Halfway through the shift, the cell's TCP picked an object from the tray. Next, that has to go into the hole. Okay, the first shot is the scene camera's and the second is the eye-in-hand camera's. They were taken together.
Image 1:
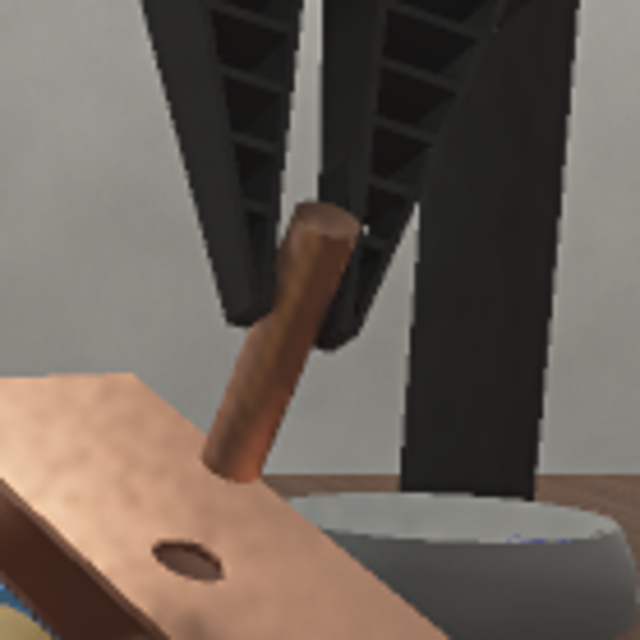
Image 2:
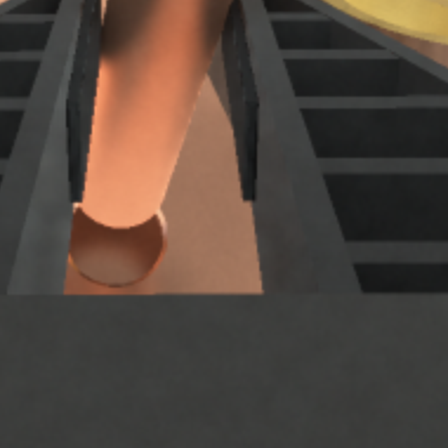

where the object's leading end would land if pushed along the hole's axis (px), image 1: (193, 560)
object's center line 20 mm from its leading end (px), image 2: (139, 108)
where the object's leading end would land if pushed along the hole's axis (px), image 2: (109, 234)

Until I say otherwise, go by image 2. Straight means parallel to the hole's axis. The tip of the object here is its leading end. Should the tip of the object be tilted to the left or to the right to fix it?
The tip should be tilted to the right.
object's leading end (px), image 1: (231, 463)
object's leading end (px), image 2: (118, 185)
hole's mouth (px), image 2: (114, 235)
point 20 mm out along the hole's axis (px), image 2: (123, 191)
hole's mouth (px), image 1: (190, 559)
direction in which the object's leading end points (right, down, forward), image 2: [-0.14, 0.53, 0.84]

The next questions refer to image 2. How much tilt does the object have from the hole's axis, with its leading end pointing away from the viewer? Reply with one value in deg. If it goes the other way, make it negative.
-8

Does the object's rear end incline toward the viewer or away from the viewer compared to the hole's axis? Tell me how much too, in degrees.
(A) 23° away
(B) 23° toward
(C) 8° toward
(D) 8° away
D

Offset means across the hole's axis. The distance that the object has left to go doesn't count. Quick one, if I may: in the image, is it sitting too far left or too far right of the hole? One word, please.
left

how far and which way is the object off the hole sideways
1 mm left
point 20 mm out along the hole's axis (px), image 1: (223, 474)
